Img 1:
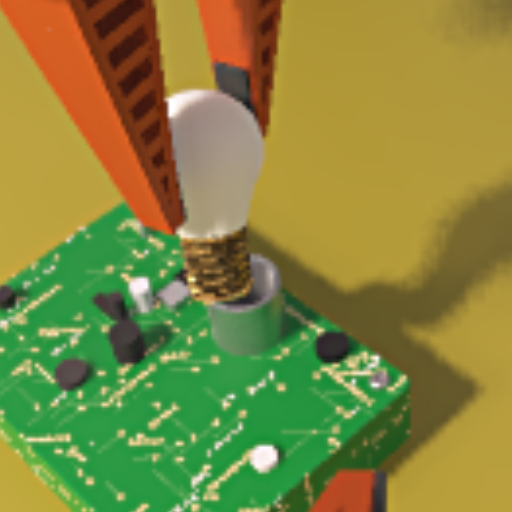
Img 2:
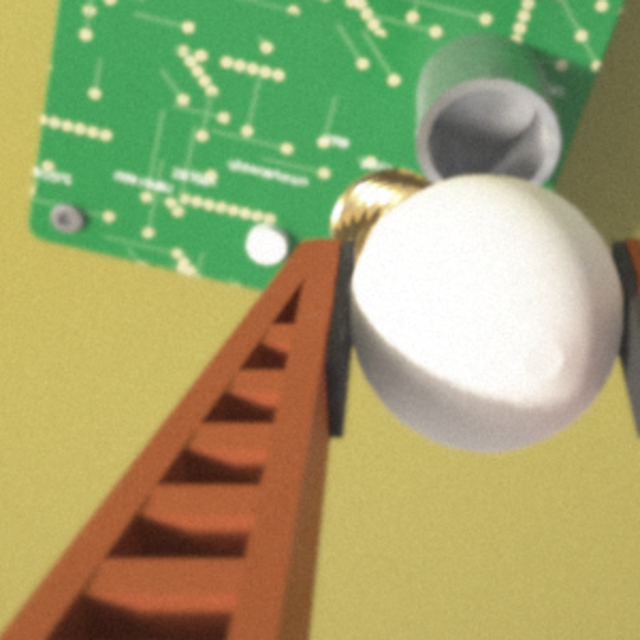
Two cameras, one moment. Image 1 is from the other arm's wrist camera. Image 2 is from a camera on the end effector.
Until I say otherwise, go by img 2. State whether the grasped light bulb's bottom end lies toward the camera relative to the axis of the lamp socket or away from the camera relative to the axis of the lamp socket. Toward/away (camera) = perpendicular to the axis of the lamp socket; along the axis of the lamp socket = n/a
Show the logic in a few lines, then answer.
Img 2: leading end at [387, 224], lamp socket at [488, 144]
Img 1: leading end at [221, 290], lamp socket at [241, 282]
Let g be the gap along the axis, d the offset away from img 2's camera, and s the offset to the right in img 2
s ≈ -11.9 mm
In img 2 it looks 7.9 mm out along the axis: 0.45 g + 0.89 d + 0.09 s = 7.9
In img 1 it looks -0.8 mm out along the axis: 0.7 g - 0.46 d + 0.55 s = -0.8
Solving: g = 11.1 mm, d = 4.5 mm
Answer: Away
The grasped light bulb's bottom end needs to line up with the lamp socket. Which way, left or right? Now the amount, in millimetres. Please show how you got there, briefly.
Leading end at [387, 224], lamp socket at [488, 144]
Gap along the axis ≈ 11.1 mm
Pushed straight in, it lands at [390, 178]
Its miss has a component of 97.9 px left
Scale that way ≈ 8.22 px/mm
Offset = 97.9 / 8.22 = 11.9 mm
Answer: Right, 11.9 mm
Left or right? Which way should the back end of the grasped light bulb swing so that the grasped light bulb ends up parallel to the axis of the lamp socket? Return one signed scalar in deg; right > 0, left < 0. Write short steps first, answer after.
Leading end at [387, 224]
30 mm back along its center line: [488, 313]
If it were straight, that would be at [375, 394]
The difference has a component of 113.2 px right
At about 11.15 px/mm, that's 113.2 / 11.15 = 10.2 mm
Its back end leans asin(10.2 / 30) = 20° that way, so its leading end points left
Answer: -20
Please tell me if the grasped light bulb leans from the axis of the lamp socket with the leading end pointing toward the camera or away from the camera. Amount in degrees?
Away, 14°
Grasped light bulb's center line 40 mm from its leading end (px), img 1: [193, 99]
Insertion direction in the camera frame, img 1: [0.00, 0.62, 0.79]
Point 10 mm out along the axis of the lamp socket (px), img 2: [492, 184]
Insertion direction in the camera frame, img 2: [0.00, -0.45, 0.89]
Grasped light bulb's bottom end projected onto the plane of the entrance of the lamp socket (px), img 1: [229, 326]
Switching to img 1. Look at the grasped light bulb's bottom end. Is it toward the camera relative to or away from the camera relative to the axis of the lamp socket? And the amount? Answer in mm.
Toward, 11.9 mm
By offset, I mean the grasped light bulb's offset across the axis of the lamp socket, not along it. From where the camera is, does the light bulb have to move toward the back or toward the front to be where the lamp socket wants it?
back
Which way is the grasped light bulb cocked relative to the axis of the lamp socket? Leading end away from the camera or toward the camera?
Toward
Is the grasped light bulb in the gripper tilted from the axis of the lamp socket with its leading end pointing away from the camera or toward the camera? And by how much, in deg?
Toward, 24°
